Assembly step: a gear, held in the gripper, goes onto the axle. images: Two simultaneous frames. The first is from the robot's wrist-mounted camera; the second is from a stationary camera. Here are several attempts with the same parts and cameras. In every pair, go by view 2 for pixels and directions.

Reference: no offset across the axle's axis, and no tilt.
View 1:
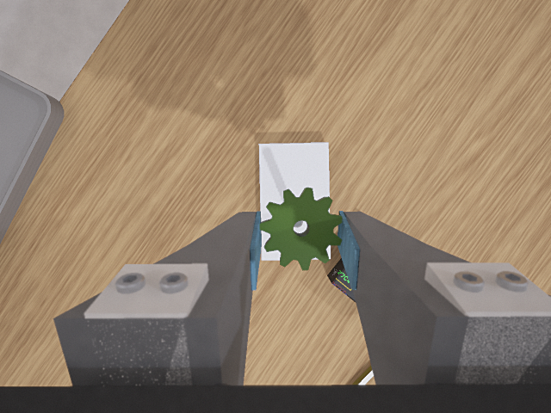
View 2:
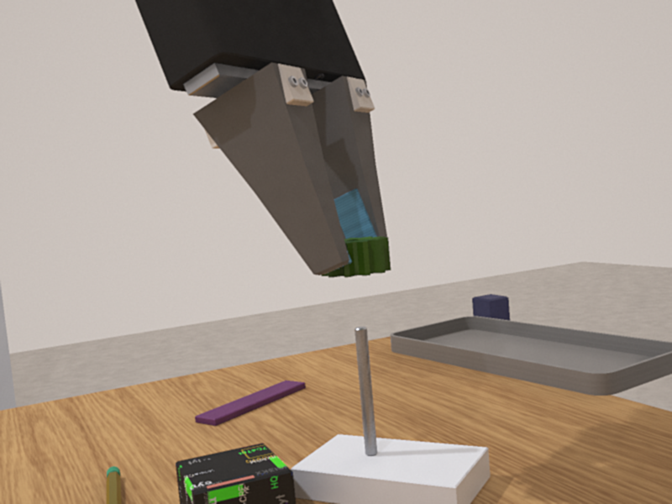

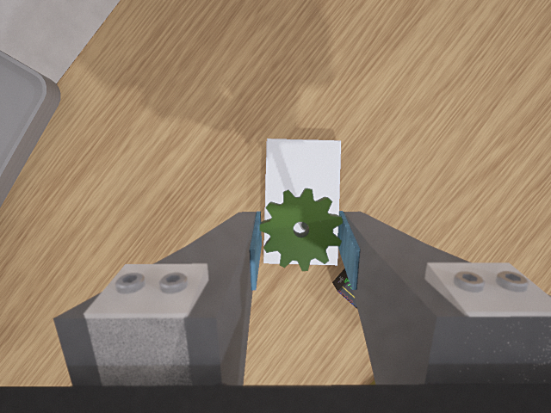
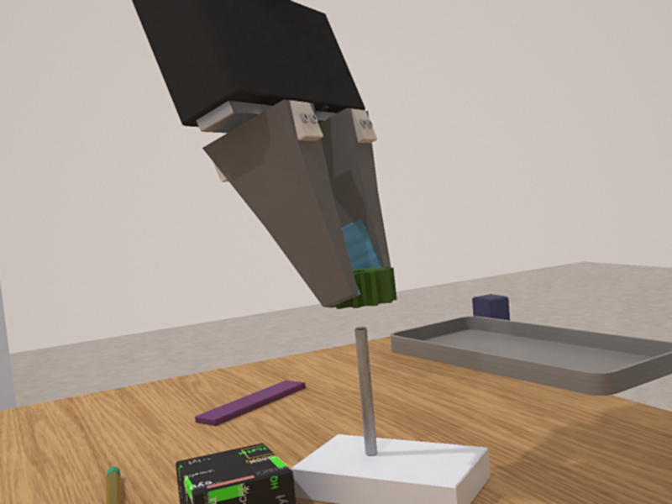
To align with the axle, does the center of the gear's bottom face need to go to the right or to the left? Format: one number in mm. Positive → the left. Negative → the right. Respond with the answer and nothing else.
1.9
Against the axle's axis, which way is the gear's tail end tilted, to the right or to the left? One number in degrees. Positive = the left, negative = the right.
1
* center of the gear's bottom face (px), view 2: x=362, y=303
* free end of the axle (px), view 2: x=360, y=327
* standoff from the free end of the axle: 11.1 mm
